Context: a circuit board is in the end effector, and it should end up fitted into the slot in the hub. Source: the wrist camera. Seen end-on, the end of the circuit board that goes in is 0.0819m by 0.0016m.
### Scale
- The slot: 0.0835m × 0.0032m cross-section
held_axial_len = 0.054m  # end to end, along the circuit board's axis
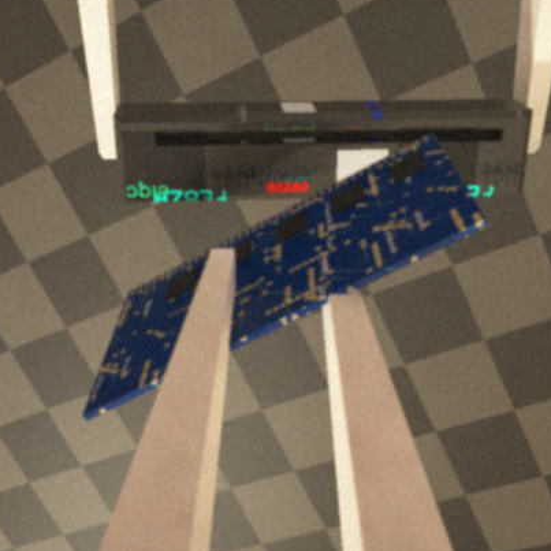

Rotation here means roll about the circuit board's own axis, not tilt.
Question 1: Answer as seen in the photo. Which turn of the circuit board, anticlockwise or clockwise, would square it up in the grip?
clockwise
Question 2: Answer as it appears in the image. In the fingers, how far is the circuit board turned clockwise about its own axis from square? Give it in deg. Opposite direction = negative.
-30
